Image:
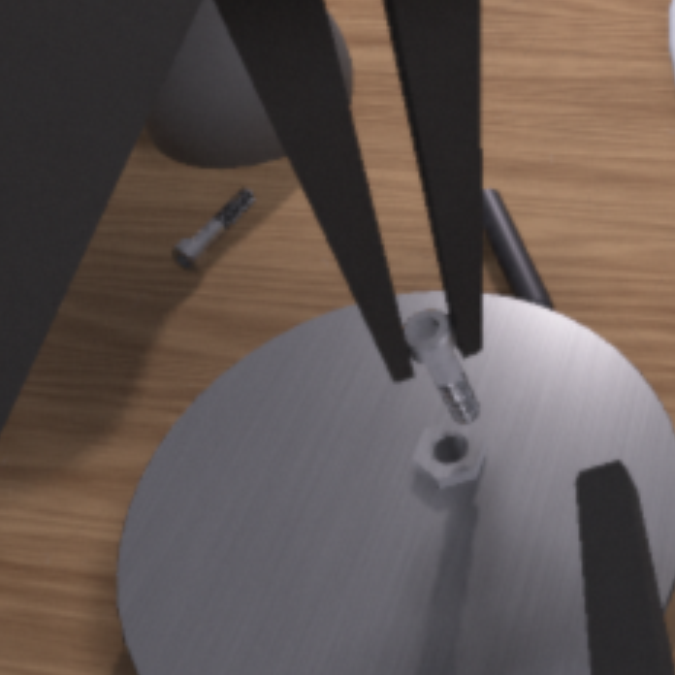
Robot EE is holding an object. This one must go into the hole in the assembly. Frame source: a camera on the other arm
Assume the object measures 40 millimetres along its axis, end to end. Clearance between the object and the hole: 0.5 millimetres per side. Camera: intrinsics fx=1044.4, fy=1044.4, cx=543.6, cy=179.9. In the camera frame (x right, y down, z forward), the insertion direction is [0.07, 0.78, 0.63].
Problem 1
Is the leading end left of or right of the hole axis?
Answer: Right
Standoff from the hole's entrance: 7.8 mm
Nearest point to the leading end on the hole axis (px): x=445, y=429
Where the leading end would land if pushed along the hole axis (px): x=469, y=430
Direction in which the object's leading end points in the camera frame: [0.19, 0.65, 0.73]
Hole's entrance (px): x=449, y=447
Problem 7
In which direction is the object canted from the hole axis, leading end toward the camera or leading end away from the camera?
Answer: Away
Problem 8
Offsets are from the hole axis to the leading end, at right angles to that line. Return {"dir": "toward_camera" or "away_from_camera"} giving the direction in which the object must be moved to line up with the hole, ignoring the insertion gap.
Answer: {"dir": "toward_camera"}
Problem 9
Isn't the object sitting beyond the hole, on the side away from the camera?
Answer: Yes
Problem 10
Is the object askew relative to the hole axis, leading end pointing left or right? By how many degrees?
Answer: Right, 8 degrees
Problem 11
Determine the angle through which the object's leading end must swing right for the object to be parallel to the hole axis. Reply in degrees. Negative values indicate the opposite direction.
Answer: -8
